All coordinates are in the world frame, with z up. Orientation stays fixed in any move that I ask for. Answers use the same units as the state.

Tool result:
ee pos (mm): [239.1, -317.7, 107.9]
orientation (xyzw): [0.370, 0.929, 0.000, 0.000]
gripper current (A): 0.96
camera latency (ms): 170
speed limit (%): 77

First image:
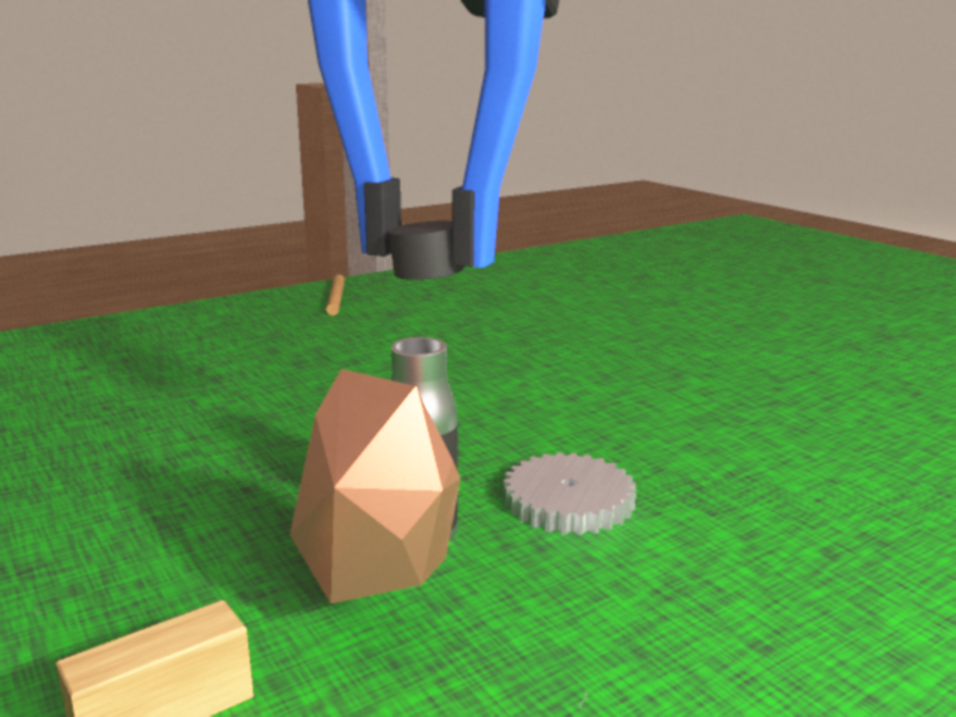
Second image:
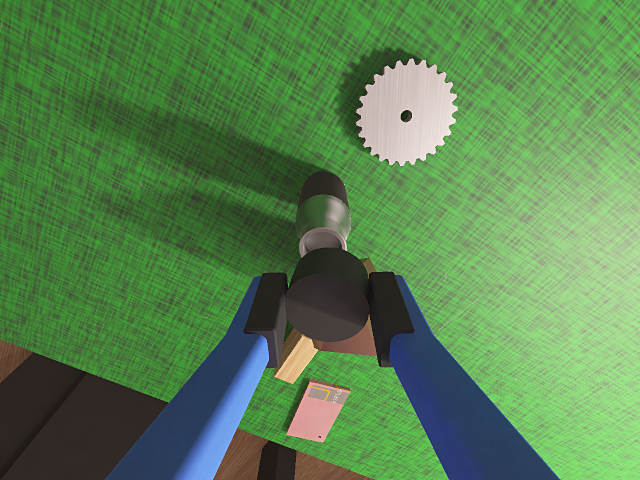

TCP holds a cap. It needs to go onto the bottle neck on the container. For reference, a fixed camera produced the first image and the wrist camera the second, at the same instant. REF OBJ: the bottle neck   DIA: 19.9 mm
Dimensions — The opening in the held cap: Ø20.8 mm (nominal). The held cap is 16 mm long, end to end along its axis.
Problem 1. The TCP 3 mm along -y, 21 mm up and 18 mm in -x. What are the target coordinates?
[221.1, -320.7, 128.9]
